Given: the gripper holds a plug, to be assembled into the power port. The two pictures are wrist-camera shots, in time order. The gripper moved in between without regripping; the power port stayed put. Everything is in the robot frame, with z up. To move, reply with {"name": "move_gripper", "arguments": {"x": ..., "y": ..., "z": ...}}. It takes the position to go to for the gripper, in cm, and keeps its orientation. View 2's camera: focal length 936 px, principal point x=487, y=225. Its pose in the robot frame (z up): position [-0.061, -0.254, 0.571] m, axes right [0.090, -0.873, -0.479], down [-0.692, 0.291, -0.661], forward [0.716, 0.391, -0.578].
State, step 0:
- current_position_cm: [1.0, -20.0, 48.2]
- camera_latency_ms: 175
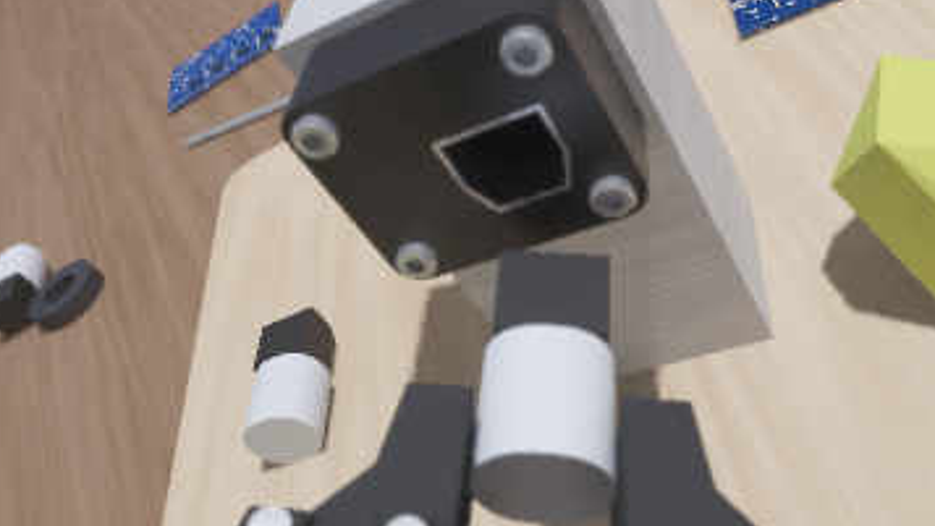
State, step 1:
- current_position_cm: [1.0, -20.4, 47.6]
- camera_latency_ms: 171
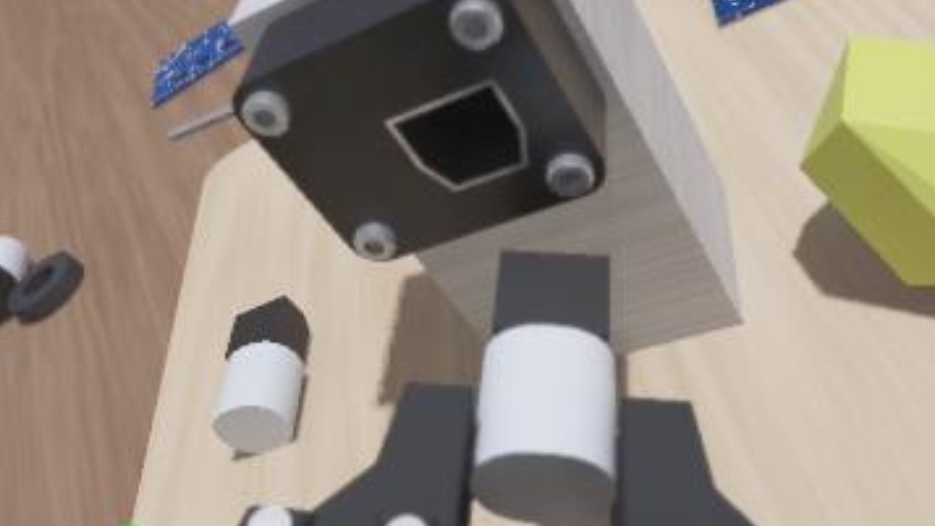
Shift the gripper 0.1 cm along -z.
{"name": "move_gripper", "arguments": {"x": 1.0, "y": -20.4, "z": 47.5}}

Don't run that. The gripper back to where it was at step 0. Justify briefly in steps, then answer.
Now at [1.0, -20.4, 47.6]
Move by [0.0, 0.4, 0.6]
x: 1.0 + 0.0 = 1.0
y: -20.4 + 0.4 = -20.0
z: 47.6 + 0.6 = 48.2
Answer: {"name": "move_gripper", "arguments": {"x": 1.0, "y": -20.0, "z": 48.2}}
